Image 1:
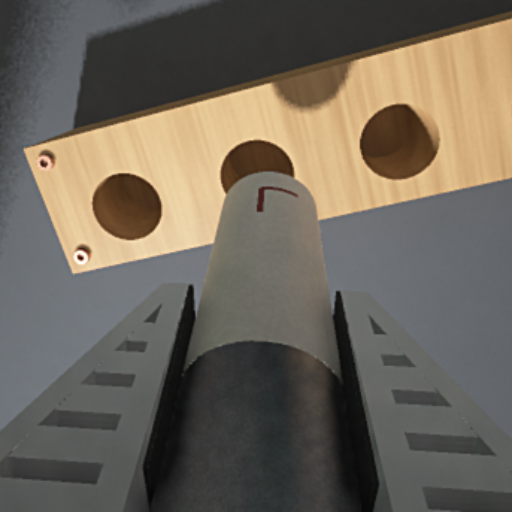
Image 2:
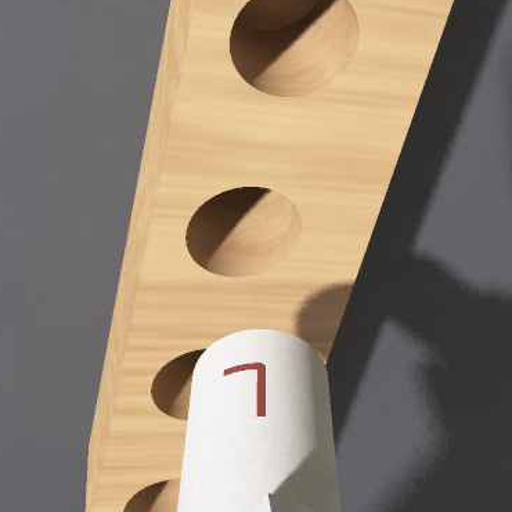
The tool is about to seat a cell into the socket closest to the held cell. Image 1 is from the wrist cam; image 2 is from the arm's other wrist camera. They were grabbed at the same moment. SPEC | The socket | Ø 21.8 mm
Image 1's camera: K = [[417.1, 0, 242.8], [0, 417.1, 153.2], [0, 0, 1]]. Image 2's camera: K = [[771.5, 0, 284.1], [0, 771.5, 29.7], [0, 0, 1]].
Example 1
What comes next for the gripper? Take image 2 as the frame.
Tilt the cell's rear end 8° right and 6° away from the camera, pivoting on its tip. Shift the cell 1.7 mm right and 3.4 mm towards the camera. Then push it straight in.
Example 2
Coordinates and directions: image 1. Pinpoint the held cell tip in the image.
(269, 213)
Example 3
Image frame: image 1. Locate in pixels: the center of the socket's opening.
(257, 176)
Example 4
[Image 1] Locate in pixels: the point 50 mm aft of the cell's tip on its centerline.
(258, 450)
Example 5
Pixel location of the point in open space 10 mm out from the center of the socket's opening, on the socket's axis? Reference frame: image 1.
(255, 187)
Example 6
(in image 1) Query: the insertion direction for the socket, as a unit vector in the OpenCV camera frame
[0.07, -0.24, 0.97]
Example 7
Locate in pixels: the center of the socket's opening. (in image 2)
(244, 233)
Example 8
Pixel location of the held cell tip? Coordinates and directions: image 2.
(260, 380)
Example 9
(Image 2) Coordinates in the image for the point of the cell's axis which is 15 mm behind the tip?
(259, 466)
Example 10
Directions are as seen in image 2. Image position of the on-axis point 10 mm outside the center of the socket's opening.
(251, 272)
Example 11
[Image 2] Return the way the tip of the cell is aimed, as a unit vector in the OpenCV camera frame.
[-0.02, -0.37, 0.93]
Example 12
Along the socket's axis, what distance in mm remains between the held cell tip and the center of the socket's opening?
29.1 mm
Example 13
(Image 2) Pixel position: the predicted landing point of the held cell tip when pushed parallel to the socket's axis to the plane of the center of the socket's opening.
(237, 248)
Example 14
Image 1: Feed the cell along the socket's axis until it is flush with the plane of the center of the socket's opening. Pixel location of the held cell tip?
(270, 174)
